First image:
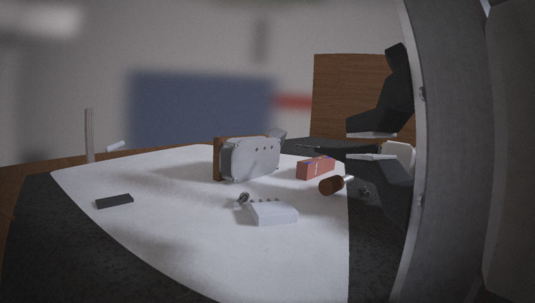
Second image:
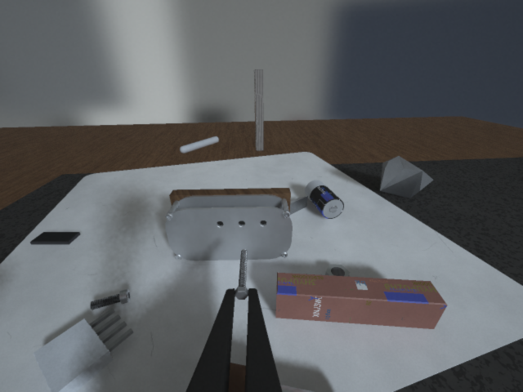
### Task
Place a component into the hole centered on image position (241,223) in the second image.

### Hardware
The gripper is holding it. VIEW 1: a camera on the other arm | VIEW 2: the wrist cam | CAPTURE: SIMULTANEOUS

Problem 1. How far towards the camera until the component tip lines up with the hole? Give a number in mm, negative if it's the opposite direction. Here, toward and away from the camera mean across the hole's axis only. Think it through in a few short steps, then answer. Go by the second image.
The second image: tip at (244, 251), hole at (241, 223)
The first image: tip at (295, 145), hole at (264, 148)
Let g be the gap along the axis, d the offset away from the second image's camera, and s the offset to the right in the second image
s ≈ 3.2 mm
In the second image it looks 16.6 mm out along the axis: 0.58 g + 0.82 d - 0.01 s = 16.6
In the first image it looks 36.8 mm out along the axis: 0.82 g + 0.04 d + 0.57 s = 36.8
Solving: g = 43.2 mm, d = -10.2 mm
Answer: -10.2
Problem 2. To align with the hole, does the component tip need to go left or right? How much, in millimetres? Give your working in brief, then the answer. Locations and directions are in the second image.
Tip at (244, 251), hole at (241, 223)
Gap along the axis ≈ 43.1 mm
Pushed straight in, it lands at (246, 213)
Its miss has a component of 4.1 px right
Scale that way ≈ 1.27 px/mm
Offset = 4.1 / 1.27 = 3.2 mm
Answer: 3.2 mm left
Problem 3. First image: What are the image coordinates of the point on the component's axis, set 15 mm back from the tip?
(306, 147)
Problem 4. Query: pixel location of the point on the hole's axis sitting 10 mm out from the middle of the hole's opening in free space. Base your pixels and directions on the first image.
(270, 149)
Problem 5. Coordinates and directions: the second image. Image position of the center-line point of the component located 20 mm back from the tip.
(242, 276)
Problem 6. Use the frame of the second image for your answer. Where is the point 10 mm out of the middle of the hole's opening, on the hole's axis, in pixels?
(240, 231)
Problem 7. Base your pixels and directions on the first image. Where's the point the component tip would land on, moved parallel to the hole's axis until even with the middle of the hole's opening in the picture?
(267, 141)
